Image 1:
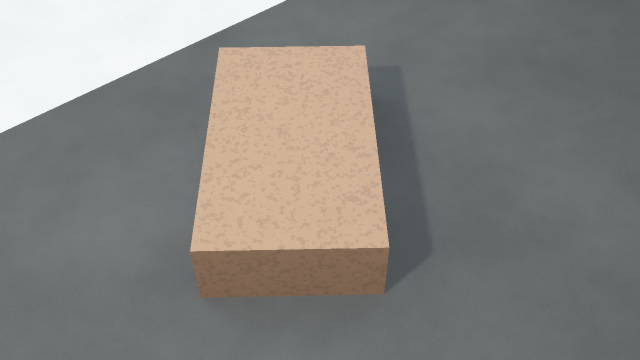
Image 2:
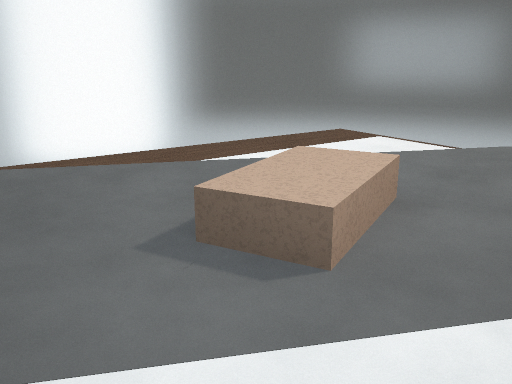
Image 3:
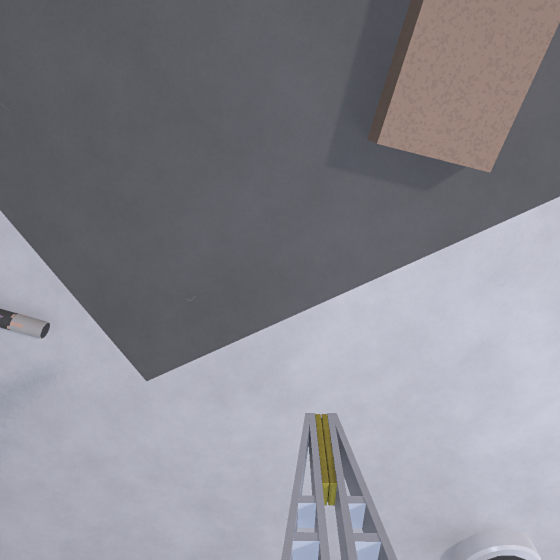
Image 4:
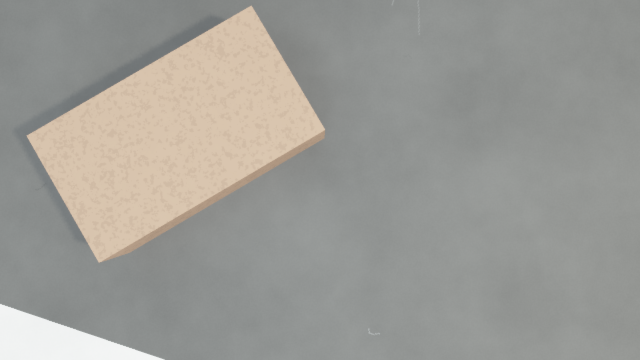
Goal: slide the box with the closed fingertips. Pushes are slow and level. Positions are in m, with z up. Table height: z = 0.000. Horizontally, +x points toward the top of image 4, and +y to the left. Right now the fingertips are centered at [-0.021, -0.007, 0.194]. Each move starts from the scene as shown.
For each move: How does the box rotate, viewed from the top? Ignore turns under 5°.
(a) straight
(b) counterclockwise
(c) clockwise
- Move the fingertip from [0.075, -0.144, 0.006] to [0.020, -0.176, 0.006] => c
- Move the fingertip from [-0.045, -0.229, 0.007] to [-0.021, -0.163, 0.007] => b
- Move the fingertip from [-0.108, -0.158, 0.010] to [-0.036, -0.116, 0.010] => c
